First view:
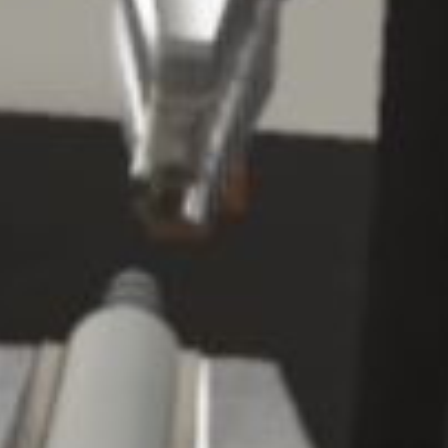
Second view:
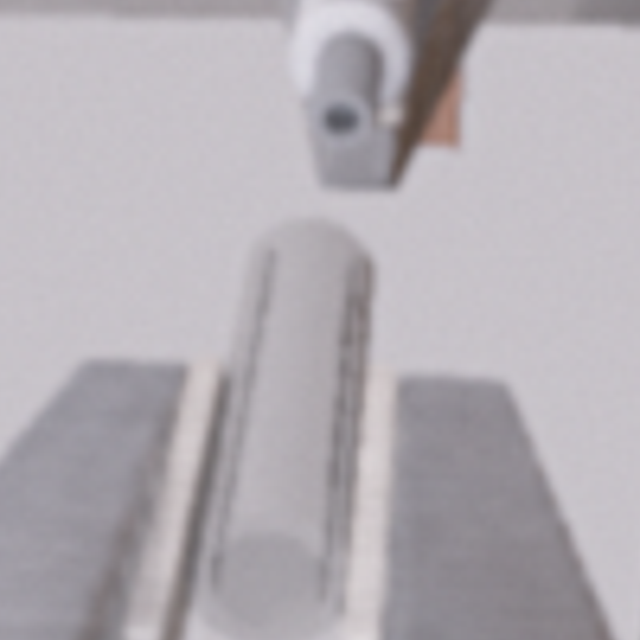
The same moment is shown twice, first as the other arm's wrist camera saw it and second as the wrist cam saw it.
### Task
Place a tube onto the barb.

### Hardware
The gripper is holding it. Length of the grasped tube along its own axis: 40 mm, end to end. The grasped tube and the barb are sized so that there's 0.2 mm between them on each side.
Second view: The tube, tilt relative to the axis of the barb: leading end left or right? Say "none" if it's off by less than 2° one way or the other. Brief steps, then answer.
Leading end at (311, 272)
30 mm back along its center line: (282, 486)
If it were straight, that would be at (279, 479)
The difference has a component of 3.7 px right
At about 16.2 px/mm, that's 3.7 / 16.2 = 0.2 mm
Its rear end leans asin(0.2 / 30) = 0° that way
=> none

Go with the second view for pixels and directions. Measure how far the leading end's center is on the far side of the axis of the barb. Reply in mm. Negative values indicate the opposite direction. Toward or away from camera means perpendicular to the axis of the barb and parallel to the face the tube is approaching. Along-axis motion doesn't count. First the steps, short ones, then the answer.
The second view: leading end at (311, 272), barb at (341, 119)
The first view: leading end at (166, 196), barb at (134, 293)
Let g be the gap along the axis, d the offset away from the second view's camera, and s the offset to the right in the second view
s ≈ -0.6 mm
In the second view it looks 11.6 mm out along the axis: 0.37 g + 0.93 d = 11.6
In the first view it looks 2.0 mm across the axis (right is positive): 0.98 d + 0.22 s = 2.0
Solving: g = 25.9 mm, d = 2.2 mm
=> +2.2
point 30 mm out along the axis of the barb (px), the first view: (150, 190)
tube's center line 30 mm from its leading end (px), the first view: (180, 118)
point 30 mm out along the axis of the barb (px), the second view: (320, 270)
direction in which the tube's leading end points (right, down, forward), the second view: [-0.02, -0.43, 0.90]
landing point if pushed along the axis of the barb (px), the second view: (330, 142)
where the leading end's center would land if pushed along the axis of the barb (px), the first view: (154, 287)

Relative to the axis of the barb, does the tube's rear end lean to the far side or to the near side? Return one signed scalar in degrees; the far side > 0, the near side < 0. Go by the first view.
0
